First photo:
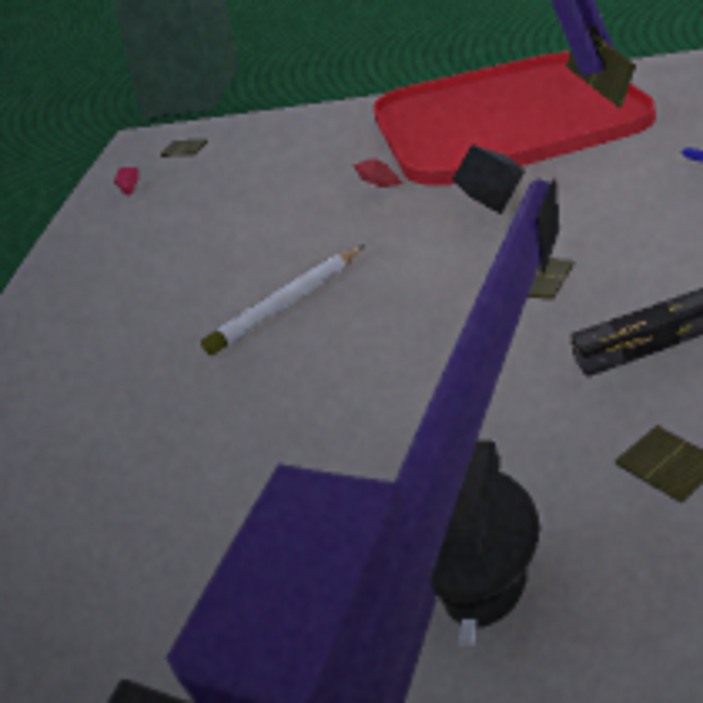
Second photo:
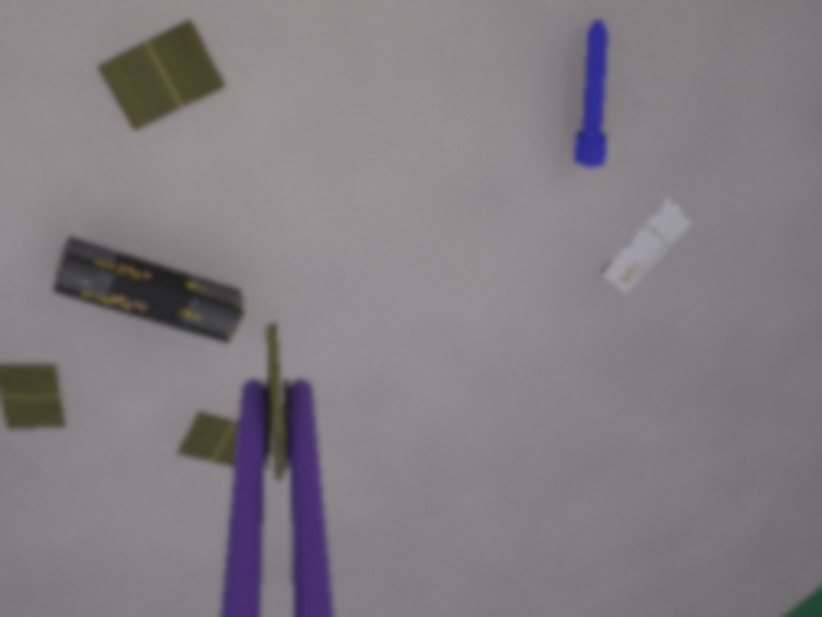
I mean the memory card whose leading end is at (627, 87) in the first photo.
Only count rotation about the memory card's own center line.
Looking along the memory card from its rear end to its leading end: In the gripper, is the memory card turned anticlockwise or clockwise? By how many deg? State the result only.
Anticlockwise, 4°

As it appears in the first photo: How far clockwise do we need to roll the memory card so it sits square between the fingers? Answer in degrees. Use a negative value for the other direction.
-4

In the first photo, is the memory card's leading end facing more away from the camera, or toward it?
Toward
